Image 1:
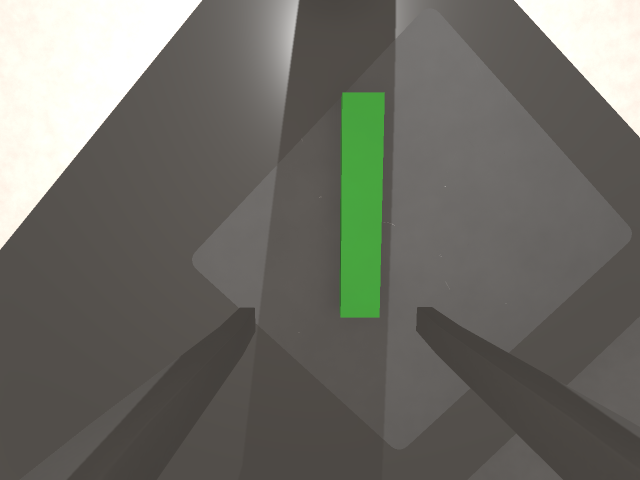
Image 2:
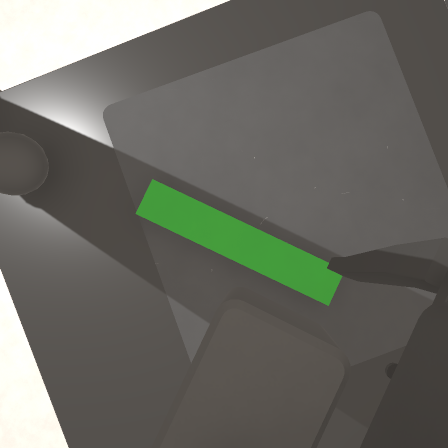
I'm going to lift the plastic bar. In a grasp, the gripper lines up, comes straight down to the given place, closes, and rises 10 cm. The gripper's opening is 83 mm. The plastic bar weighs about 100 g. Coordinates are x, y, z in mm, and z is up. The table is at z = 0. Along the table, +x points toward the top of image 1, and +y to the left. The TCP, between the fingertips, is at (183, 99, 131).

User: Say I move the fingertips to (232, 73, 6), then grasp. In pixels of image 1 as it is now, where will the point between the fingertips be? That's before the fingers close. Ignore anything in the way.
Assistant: (353, 219)

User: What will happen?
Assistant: It's held firmly, and lifts cleanly.

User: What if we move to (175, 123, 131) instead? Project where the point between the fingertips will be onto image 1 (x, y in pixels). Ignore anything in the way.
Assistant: (290, 334)

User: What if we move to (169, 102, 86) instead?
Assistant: (327, 311)

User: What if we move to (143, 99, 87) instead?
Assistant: (331, 347)

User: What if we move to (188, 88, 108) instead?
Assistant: (352, 295)
